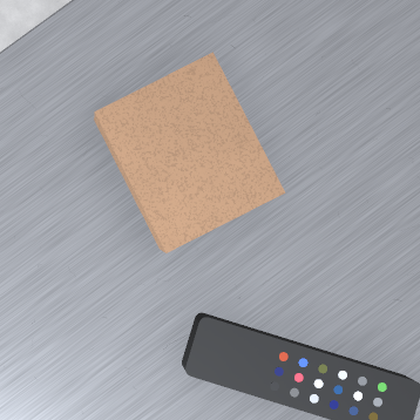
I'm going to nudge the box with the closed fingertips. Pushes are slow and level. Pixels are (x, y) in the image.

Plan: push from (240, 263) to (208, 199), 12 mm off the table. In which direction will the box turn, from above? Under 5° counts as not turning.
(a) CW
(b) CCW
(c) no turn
c

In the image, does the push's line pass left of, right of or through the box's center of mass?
Through it

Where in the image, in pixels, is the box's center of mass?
(185, 154)

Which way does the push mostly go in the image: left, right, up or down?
up
